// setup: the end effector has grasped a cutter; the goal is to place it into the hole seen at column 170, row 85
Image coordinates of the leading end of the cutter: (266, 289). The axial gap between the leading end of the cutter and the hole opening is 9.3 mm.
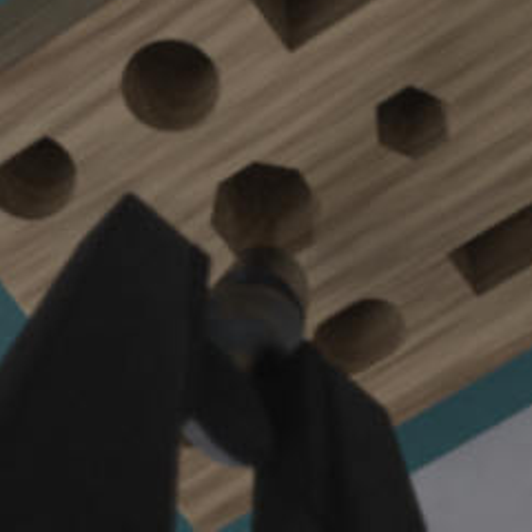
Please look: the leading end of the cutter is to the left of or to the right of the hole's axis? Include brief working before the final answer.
Leading end at (266, 289), hole at (170, 85)
Gap along the axis ≈ 9.3 mm
Pushed straight in, it lands at (265, 246)
Its miss has a component of 98.2 px to the right
Scale that way ≈ 8.87 px/mm
Offset = 98.2 / 8.87 = 11.1 mm
Answer: Right
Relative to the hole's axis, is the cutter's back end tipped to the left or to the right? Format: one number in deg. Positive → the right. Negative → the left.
-4
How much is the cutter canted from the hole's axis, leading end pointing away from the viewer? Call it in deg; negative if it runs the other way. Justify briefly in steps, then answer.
If it were straight, the cutter would be seen about 30° from end-on
It's seen about 5° from end-on
Its back end leans 30 - 5 = 25° toward the viewer, so its leading end points away from the viewer
Answer: +25
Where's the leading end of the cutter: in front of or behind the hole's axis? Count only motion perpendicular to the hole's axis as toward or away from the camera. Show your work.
Leading end at (266, 289), hole at (170, 85)
Gap along the axis ≈ 9.3 mm
Pushed straight in, it lands at (265, 246)
Its miss has a component of 156.9 px away from the viewer
Scale that way ≈ 8.17 px/mm
Offset = 156.9 / 8.17 = 19.2 mm
Answer: Behind
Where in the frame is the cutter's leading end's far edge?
(264, 325)
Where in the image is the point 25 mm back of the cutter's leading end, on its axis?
(257, 311)
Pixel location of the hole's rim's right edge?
(220, 87)
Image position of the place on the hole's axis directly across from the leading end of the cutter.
(167, 121)
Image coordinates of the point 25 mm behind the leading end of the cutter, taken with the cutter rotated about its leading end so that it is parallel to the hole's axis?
(270, 431)
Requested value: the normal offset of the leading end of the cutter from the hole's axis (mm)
22.2
